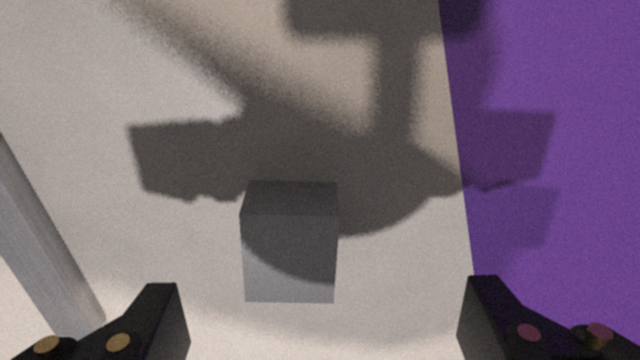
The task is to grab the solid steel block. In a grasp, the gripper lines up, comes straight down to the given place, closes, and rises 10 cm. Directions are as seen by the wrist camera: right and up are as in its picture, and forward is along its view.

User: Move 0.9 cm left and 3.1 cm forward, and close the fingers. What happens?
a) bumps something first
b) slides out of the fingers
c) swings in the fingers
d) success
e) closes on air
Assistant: e
